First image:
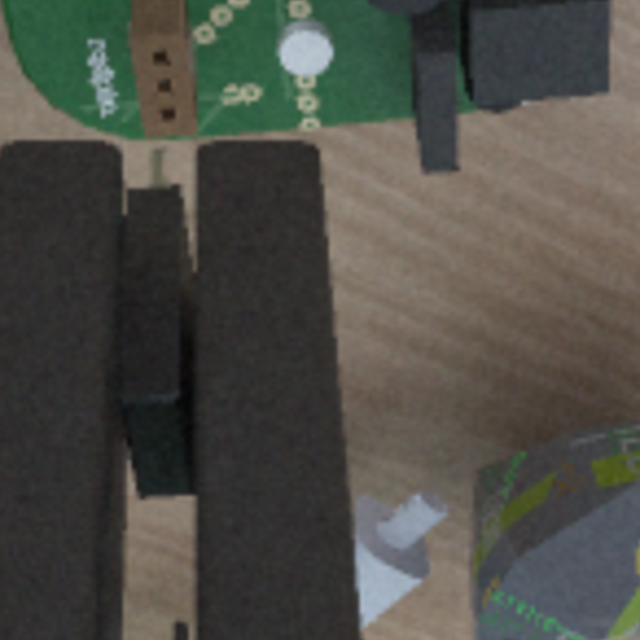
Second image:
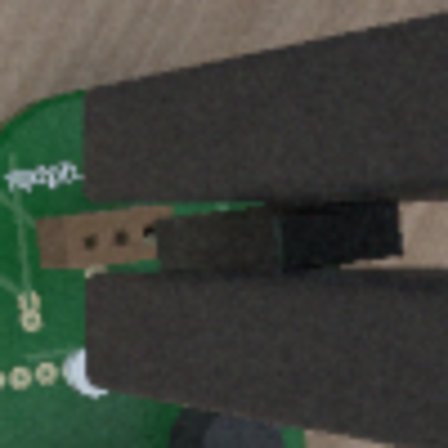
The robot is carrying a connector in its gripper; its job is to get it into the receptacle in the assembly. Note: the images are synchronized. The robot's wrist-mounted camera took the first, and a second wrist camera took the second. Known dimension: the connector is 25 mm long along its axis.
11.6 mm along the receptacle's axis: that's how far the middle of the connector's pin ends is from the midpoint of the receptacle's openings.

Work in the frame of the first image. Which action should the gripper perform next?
It's lined up and straight, so guide it straight in.

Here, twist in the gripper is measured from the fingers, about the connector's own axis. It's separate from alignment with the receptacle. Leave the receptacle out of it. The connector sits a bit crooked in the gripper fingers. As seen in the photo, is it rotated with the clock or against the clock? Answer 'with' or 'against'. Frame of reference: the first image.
against

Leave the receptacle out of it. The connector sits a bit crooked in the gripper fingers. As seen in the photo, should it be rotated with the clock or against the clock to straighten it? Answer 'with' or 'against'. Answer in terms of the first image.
with
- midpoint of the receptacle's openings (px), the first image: [164, 87]
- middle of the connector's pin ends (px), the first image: [163, 181]
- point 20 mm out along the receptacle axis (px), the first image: [160, 261]
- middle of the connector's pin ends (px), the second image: [180, 237]
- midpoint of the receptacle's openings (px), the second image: [121, 237]
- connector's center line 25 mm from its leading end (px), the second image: [337, 236]
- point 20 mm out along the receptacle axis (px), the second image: [227, 236]
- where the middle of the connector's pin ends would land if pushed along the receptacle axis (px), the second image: [122, 237]
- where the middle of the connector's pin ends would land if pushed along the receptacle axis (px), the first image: [165, 85]

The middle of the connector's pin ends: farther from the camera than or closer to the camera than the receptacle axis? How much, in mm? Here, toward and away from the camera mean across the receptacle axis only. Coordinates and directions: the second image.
farther, 0.1 mm
